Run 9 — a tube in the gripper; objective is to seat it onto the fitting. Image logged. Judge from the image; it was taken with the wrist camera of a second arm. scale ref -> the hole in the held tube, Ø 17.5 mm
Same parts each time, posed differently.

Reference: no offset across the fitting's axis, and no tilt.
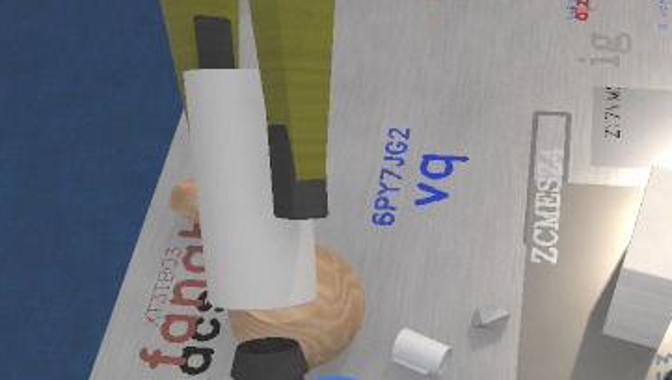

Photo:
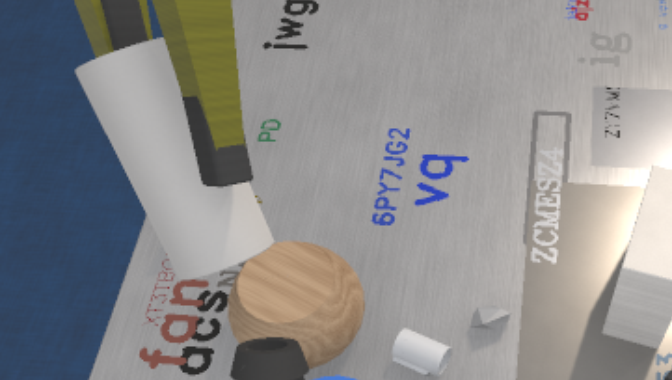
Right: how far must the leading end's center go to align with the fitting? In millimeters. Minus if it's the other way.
+7
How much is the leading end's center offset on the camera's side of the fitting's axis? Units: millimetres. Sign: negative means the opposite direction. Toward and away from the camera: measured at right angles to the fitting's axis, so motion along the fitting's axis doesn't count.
-13
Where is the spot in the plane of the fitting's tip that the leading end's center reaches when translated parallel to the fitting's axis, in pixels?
(234, 332)

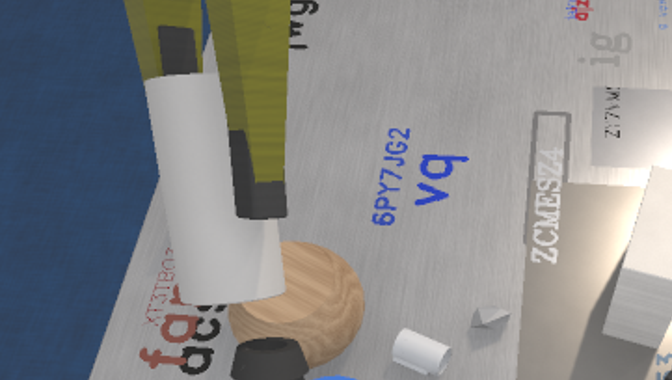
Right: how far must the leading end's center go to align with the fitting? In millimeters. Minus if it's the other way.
+6
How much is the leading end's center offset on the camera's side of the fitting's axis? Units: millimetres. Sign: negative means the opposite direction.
-8
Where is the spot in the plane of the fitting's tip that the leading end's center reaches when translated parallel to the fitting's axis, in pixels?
(238, 337)

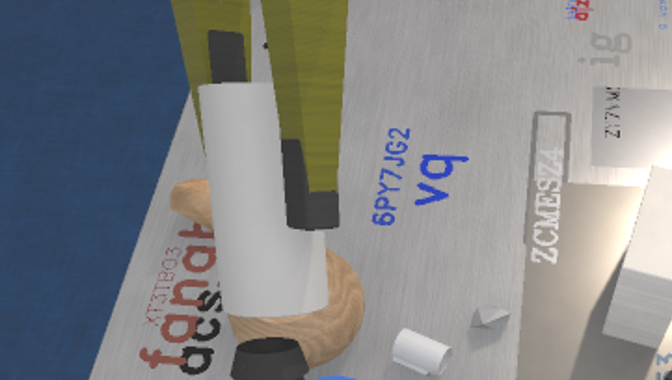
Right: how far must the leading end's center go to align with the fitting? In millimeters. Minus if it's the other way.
-2
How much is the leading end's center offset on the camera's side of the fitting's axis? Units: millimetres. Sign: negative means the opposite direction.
-2
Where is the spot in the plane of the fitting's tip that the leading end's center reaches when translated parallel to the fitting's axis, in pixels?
(279, 342)

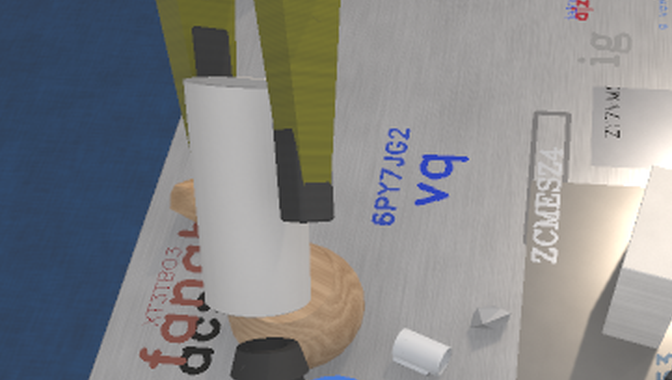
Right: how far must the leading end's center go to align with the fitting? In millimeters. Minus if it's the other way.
+1
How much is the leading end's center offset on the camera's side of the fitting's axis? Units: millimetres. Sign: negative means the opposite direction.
-6
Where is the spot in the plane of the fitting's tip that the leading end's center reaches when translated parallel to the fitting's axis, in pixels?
(262, 339)

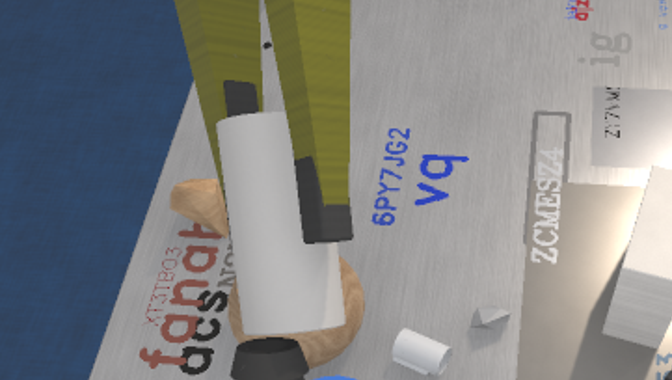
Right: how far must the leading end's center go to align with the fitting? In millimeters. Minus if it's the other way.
-6
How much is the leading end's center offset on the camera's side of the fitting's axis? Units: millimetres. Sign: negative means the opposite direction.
-4
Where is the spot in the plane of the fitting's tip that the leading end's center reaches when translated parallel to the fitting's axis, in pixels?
(296, 338)

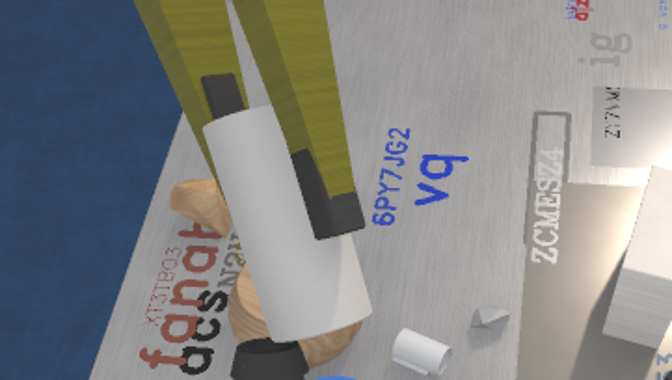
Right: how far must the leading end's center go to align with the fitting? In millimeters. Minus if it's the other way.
-12
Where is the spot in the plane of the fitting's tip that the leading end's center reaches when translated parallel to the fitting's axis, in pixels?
(324, 344)

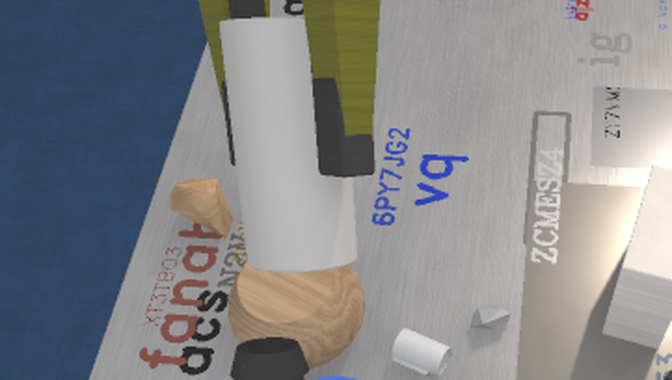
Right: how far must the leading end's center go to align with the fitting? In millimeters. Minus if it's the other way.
-9
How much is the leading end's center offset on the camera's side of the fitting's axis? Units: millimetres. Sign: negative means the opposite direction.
+3
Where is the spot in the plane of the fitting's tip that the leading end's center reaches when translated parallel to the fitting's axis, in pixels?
(308, 346)
